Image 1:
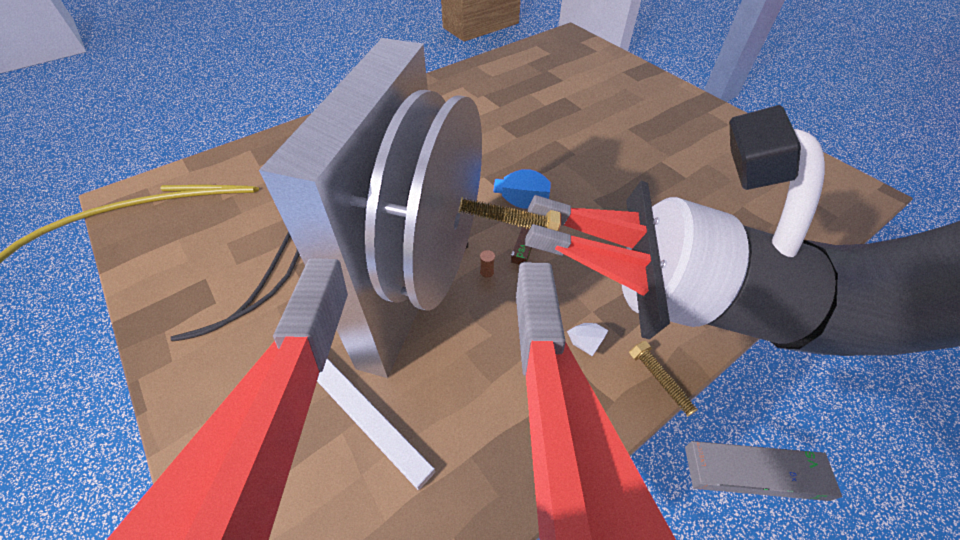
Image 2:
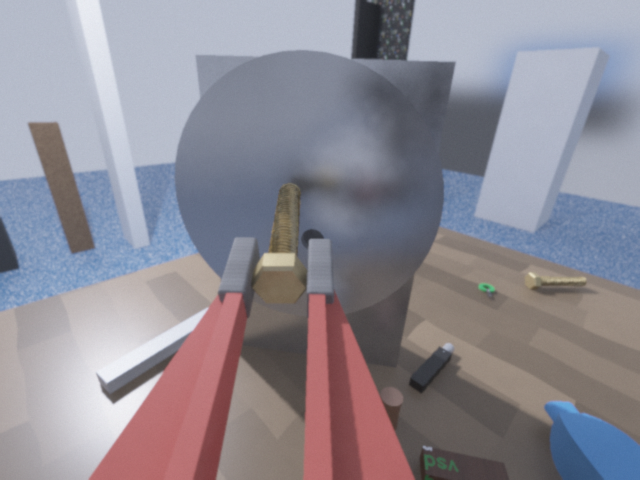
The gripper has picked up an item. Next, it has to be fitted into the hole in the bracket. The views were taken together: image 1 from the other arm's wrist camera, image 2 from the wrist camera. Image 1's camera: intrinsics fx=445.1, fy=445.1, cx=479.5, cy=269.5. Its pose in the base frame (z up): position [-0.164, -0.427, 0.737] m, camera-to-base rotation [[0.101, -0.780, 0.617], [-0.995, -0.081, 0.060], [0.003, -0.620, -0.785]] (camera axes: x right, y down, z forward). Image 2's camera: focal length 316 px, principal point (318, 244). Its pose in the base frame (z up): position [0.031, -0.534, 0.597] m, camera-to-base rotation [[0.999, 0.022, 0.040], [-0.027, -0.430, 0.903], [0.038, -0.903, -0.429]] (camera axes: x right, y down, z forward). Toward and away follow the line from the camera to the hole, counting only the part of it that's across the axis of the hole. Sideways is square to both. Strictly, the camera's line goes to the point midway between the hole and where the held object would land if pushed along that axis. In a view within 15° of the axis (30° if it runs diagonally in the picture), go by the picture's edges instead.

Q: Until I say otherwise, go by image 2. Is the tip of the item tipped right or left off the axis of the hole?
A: Left
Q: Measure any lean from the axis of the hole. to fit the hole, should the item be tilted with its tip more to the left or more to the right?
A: right
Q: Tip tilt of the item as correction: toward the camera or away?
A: As correction, the tip should be tilted 6.0° away from the camera.
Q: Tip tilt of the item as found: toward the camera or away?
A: As found, the tip is tilted 6.0° toward the camera.
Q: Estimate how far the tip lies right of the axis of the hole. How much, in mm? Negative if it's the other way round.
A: -20
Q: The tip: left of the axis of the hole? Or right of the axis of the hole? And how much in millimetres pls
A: Left, 20 mm
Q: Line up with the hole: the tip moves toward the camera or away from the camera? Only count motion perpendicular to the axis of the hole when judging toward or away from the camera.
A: Away
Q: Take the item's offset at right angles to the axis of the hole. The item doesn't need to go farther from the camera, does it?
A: Yes, it does.
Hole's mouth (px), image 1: (457, 220)
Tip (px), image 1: (459, 204)
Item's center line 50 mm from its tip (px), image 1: (542, 223)
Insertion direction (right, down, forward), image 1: [-0.96, -0.22, 0.17]
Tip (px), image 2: (289, 192)
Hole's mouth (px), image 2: (312, 240)
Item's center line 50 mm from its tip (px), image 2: (281, 267)
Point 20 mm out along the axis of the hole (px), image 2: (304, 258)
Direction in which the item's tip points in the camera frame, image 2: [-0.02, -0.61, 0.79]
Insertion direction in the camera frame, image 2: [0.15, -0.42, 0.89]
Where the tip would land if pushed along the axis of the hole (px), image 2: (292, 189)
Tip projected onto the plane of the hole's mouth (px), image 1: (450, 202)
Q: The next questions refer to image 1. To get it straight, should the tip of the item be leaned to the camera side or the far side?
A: Lean it 15.8° to the far side.
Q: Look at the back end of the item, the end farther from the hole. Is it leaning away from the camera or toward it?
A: Away
